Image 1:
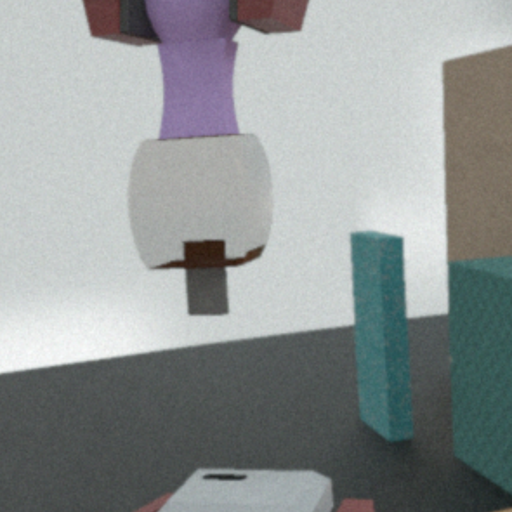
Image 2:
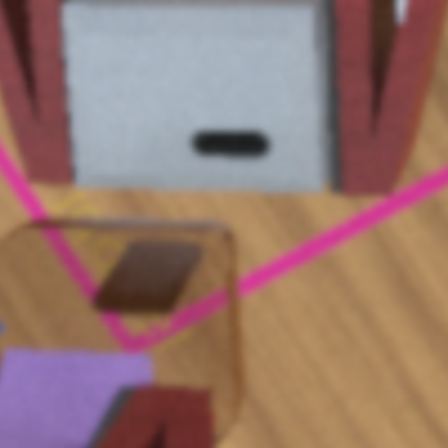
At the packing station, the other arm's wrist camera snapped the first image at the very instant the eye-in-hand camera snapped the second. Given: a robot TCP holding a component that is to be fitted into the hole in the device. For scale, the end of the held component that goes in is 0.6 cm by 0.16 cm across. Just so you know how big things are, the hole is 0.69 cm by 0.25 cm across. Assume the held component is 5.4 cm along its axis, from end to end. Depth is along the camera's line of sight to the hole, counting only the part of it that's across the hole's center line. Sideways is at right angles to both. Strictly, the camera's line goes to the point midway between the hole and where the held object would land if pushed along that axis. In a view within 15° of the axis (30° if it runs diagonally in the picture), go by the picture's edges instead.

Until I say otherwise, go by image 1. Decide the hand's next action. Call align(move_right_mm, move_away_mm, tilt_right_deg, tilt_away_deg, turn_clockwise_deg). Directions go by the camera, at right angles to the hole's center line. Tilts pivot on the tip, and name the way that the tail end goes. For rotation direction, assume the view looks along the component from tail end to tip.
align(0.0, 0.0, 0, 0, 0)

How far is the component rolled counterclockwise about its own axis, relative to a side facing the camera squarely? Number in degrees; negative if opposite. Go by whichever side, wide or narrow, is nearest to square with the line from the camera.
-21

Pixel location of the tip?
(208, 314)

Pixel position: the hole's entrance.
(224, 477)

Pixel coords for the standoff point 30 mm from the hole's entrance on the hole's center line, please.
(205, 263)

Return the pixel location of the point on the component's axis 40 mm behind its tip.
(198, 12)

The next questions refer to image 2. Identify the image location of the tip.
(165, 250)

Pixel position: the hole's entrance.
(230, 143)

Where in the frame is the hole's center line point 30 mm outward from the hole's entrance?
(142, 287)

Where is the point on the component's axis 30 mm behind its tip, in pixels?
(54, 435)

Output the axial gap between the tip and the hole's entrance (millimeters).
23.1 mm

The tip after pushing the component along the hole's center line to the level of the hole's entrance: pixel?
(230, 143)

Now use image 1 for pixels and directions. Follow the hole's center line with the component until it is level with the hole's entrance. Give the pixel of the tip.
(224, 477)

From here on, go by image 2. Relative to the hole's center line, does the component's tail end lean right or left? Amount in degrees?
0°

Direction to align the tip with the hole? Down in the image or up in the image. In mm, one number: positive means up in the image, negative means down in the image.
0.0

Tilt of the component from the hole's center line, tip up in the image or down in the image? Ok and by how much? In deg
0°
